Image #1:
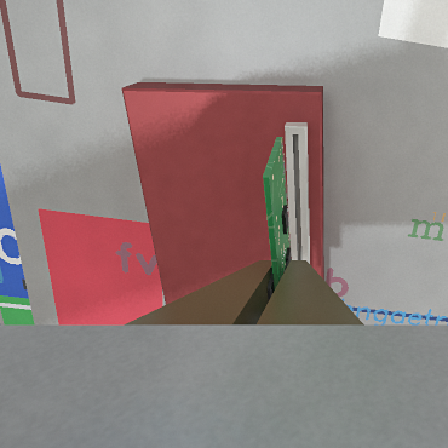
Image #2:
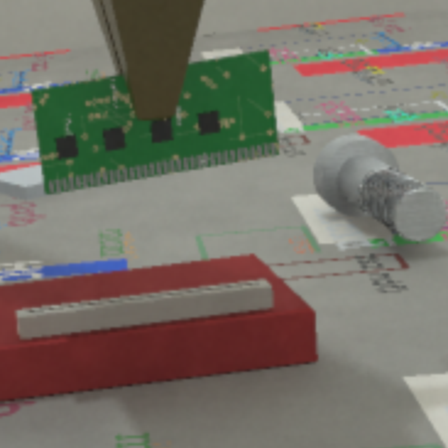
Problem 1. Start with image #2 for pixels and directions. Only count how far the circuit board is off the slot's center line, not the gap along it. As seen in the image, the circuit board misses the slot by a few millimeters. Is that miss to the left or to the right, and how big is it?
To the right, 8.6 mm
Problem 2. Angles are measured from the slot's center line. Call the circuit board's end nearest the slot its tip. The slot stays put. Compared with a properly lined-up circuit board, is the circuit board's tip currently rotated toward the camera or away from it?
The tip is rotated 2° away from the camera.
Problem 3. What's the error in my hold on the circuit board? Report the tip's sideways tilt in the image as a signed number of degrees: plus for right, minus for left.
2°
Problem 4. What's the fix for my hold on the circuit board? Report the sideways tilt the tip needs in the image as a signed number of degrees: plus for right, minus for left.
-2°
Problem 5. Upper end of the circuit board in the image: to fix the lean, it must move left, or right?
right
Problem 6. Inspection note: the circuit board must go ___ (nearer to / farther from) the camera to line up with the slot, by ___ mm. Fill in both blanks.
Nearer to, 1.4 mm
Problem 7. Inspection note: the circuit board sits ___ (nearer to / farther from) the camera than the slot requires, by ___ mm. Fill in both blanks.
Farther from, 1.4 mm
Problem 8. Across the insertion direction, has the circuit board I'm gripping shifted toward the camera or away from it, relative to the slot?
It has shifted away from the camera.
